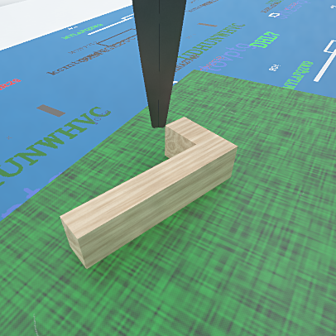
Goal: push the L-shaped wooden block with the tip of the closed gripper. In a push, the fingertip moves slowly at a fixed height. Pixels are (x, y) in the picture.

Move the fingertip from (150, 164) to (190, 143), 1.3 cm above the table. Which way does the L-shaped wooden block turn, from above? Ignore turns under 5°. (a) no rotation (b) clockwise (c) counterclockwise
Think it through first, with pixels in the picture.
In the picture, it goes mostly right.
The center of mass is at (166, 181).
The push's line passes above the center of mass.
Pushing right, above the center of mass, turns it clockwise.
Answer: b
